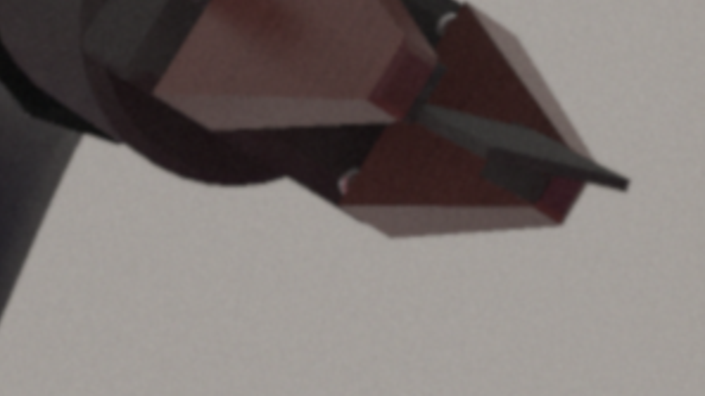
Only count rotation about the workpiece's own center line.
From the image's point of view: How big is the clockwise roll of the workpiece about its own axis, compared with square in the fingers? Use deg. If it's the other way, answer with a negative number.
-17
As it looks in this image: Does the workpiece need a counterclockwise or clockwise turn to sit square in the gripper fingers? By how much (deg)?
clockwise, 17 deg
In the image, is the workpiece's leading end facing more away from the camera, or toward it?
toward
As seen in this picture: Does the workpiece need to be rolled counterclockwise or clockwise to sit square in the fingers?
clockwise
